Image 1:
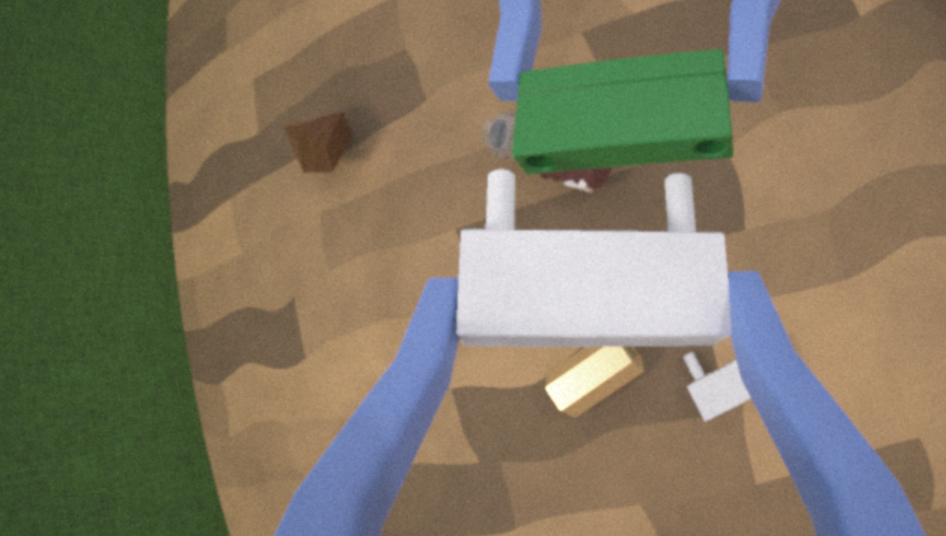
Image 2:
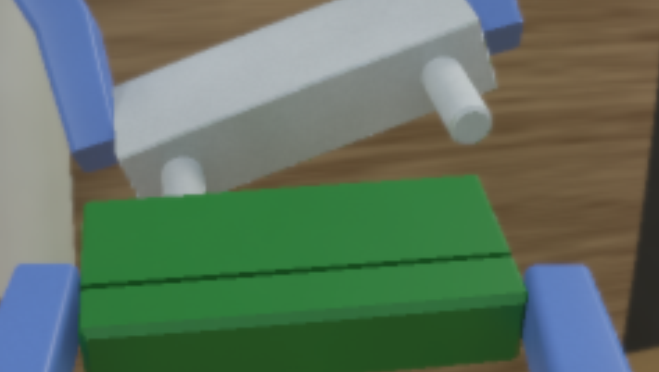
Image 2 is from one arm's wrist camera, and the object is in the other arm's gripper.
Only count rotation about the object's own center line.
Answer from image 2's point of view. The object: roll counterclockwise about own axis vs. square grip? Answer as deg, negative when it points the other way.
6
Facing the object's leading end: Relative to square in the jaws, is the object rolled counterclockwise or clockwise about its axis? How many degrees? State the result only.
6 deg counterclockwise
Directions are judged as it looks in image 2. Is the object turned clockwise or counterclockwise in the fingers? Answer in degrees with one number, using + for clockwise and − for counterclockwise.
-6
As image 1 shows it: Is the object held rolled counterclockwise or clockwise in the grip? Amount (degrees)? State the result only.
6 deg clockwise
